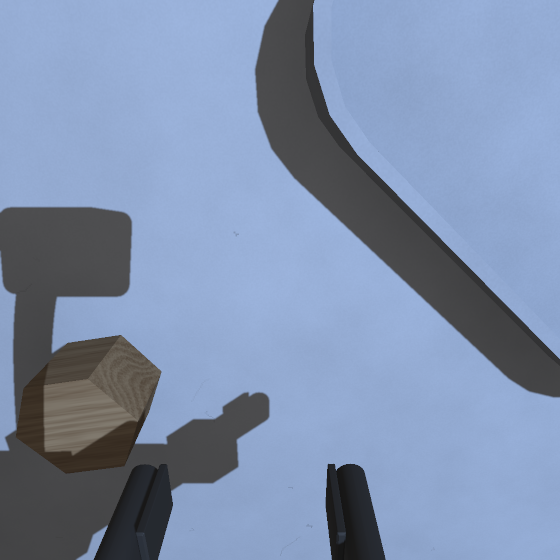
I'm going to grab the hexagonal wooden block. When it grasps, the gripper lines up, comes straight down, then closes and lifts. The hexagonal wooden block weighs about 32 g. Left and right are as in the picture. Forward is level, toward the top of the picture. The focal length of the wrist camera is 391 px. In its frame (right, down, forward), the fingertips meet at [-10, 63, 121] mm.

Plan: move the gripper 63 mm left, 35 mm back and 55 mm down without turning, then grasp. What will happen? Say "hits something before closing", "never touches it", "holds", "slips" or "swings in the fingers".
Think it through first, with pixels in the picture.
Open fingertips: [75, 438] and [176, 438]
Their height above the table: 10 mm
Way in: clear.
The fingers overlap it by 23 mm from their tips.
They meet a corner or a slope.
That's too steep for friction to hold.
Answer: slips

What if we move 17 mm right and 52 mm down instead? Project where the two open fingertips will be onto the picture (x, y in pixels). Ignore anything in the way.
[240, 380] and [351, 380]

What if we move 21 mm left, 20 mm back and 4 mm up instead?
[108, 540] and [259, 540]
